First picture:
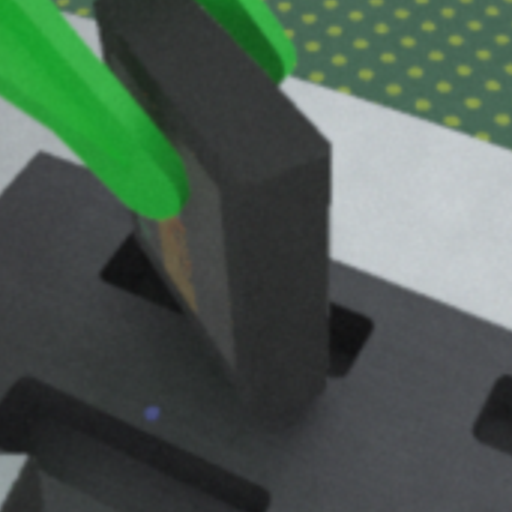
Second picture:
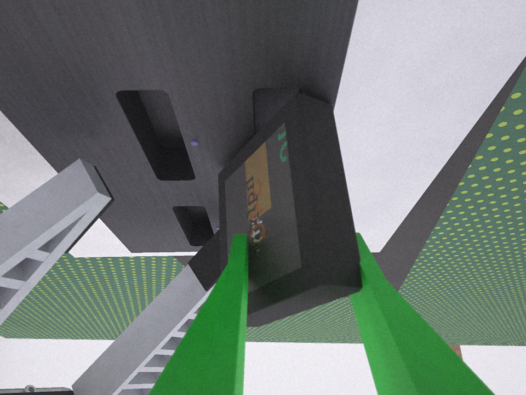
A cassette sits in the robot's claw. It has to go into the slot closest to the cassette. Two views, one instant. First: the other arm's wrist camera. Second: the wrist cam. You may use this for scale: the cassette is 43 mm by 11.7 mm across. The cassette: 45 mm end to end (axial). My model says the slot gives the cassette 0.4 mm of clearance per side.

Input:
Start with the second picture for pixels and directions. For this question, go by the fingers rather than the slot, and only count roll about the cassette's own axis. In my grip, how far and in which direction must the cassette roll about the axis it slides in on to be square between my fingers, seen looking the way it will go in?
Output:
32° counterclockwise

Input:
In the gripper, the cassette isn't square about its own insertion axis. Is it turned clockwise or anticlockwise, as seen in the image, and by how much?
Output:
clockwise, 32°

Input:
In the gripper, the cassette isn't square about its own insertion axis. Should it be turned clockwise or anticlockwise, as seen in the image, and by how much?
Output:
anticlockwise, 32°

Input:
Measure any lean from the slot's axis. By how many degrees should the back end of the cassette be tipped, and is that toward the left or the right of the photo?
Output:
3°, toward the left.

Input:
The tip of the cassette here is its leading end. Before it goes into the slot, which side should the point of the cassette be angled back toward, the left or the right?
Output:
It should be angled back toward the right.

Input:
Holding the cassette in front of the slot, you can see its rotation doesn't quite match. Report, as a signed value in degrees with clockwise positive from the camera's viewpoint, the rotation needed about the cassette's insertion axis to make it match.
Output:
-32 degrees

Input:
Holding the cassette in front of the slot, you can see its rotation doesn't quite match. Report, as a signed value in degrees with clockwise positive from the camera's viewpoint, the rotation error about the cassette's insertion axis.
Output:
+32 degrees

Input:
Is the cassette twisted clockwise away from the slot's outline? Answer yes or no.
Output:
Yes

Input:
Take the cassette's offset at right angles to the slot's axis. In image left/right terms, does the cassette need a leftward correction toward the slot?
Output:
No
